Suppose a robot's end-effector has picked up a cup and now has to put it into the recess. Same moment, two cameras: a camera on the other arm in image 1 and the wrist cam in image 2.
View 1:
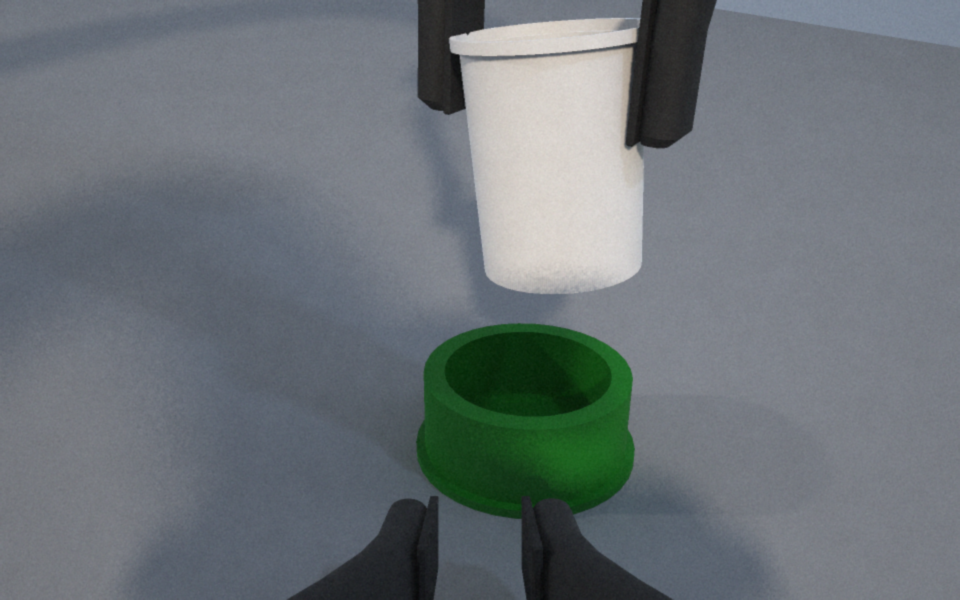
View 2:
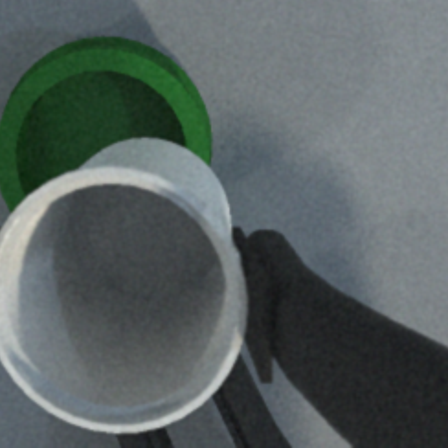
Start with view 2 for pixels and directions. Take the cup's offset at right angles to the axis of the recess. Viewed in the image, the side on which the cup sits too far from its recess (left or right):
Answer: Right

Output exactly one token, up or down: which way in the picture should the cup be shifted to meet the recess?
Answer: up

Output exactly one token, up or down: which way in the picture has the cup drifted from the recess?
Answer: down

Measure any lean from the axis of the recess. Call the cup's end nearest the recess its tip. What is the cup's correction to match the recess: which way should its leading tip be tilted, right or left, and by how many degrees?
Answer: Left, 6 degrees

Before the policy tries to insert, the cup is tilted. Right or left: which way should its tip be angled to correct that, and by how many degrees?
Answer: Left, 6 degrees
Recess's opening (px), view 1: x=527, y=370
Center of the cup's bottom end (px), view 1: x=562, y=264
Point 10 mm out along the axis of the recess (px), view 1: x=529, y=329
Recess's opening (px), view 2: x=101, y=156
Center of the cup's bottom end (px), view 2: x=146, y=221
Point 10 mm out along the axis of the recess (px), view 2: x=98, y=164
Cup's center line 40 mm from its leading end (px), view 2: x=115, y=293
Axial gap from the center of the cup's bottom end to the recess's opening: 0.029 m
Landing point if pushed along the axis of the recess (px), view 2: x=146, y=188
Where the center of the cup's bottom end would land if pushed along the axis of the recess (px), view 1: x=554, y=396

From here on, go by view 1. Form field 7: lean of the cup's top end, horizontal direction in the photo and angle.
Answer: Left, 6°

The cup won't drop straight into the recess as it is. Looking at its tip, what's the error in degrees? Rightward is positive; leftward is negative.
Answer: +6°
